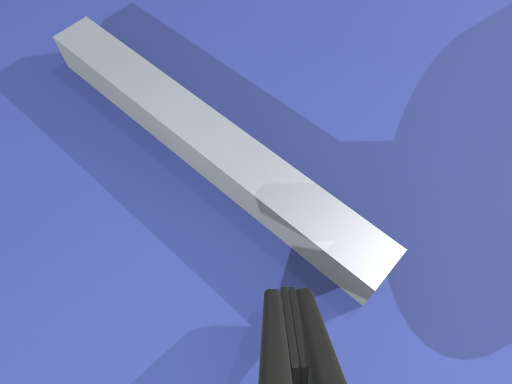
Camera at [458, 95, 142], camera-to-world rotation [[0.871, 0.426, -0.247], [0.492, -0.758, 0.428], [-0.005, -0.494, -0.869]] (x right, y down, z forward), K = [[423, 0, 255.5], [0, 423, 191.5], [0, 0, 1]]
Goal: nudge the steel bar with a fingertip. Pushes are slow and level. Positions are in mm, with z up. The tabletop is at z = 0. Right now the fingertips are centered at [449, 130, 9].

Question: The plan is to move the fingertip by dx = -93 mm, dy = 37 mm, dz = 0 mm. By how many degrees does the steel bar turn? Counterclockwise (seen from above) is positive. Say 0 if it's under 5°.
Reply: 0
